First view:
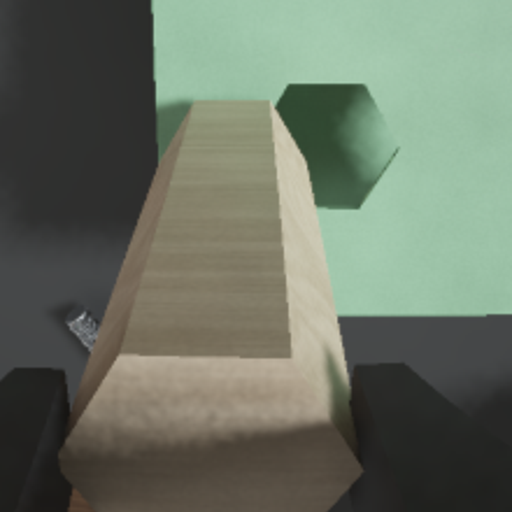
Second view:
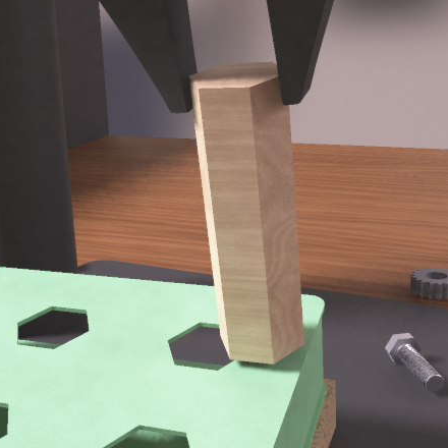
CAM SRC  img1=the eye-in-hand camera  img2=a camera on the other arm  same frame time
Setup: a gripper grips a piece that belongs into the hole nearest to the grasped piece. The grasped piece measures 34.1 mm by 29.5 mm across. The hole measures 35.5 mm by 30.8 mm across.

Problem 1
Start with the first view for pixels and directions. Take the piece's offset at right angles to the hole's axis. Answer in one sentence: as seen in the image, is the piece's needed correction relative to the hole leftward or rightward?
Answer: Its needed correction is rightward.
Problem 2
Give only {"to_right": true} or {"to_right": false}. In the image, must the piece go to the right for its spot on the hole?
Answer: {"to_right": true}
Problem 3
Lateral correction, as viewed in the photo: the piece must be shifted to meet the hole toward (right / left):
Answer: Right
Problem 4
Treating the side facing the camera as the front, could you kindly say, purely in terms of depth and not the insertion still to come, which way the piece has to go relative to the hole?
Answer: Toward the front
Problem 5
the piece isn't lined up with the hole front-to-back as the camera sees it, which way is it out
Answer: back, away from the camera
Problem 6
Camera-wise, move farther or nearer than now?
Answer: Nearer
